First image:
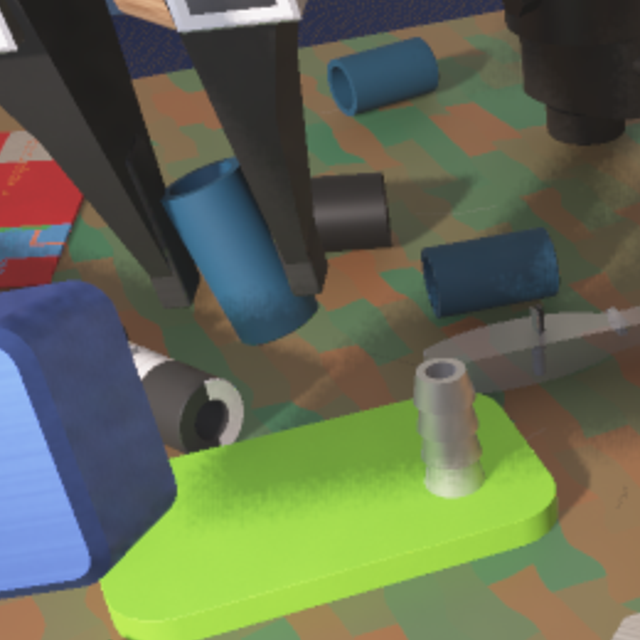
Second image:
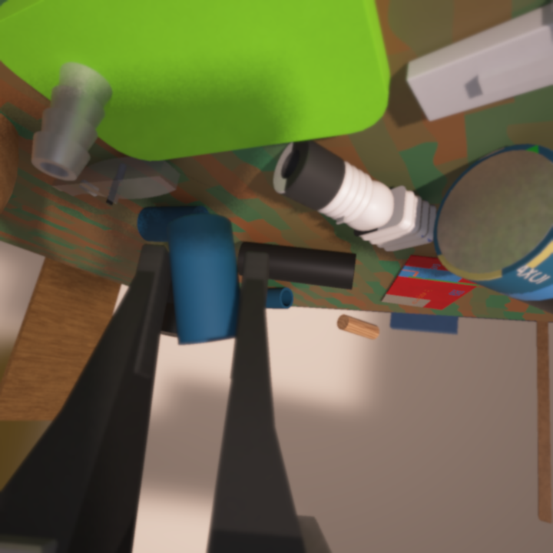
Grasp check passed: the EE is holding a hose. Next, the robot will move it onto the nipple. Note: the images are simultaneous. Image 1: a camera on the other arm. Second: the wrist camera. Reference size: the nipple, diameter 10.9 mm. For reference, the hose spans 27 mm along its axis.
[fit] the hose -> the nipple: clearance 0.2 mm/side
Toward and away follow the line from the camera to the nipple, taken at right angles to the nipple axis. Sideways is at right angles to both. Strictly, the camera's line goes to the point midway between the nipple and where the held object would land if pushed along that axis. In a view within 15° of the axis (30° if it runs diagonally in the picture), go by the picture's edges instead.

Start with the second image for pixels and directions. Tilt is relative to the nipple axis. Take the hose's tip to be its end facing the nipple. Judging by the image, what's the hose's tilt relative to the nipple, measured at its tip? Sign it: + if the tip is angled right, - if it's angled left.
-18°
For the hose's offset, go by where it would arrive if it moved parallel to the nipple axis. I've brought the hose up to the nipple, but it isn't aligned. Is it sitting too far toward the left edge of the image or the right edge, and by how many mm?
The right edge, 32 mm
